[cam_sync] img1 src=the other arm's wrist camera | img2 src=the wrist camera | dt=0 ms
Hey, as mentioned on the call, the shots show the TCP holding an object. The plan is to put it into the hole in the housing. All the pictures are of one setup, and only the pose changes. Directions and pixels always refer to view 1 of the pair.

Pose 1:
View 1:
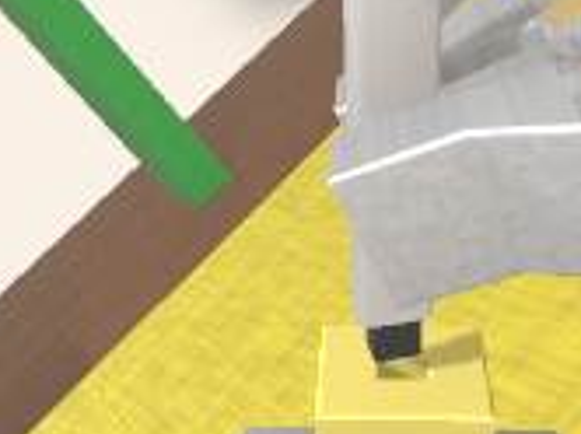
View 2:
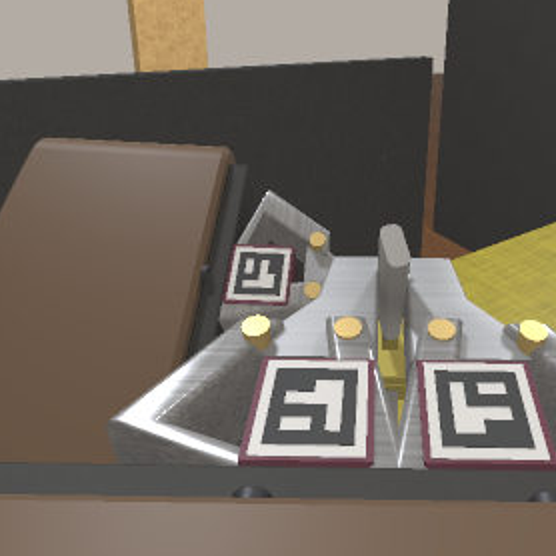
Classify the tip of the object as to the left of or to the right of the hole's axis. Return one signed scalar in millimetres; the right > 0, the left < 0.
-1

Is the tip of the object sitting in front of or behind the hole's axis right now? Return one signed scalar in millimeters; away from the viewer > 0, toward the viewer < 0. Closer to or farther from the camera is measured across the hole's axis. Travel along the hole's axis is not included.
-1

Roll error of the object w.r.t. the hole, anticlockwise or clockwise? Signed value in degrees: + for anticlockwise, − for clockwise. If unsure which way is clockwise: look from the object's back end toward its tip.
15

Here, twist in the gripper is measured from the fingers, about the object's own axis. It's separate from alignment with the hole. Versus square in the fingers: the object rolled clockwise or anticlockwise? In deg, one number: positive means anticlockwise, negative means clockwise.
15
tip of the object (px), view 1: (393, 351)
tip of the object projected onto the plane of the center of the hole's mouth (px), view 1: (393, 370)
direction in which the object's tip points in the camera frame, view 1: [0.02, 0.84, 0.55]

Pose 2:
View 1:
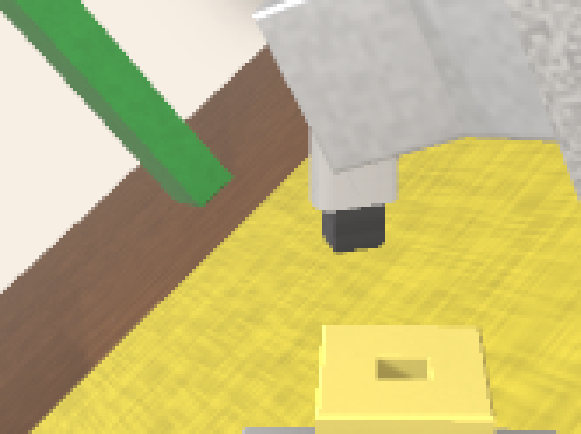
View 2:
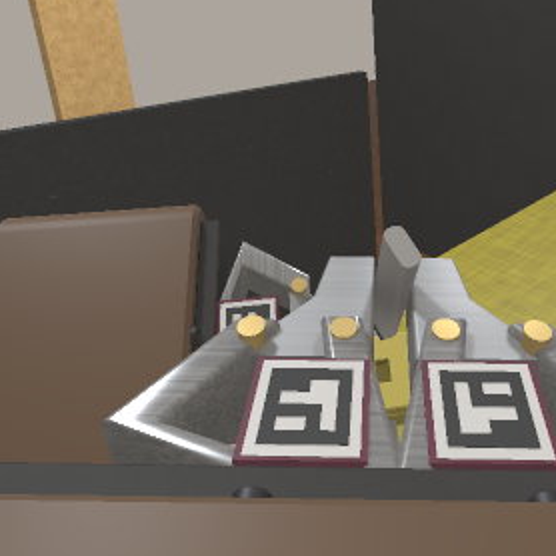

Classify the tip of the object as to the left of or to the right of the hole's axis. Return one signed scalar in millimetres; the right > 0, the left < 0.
-5

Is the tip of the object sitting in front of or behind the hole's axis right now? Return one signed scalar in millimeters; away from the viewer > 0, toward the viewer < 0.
0

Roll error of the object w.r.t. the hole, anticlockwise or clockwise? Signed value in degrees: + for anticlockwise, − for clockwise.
22

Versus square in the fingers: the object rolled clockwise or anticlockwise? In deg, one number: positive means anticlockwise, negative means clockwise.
31
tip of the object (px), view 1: (353, 244)
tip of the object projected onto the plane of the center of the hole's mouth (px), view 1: (353, 368)
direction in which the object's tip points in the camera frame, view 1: [-0.01, 0.86, 0.50]
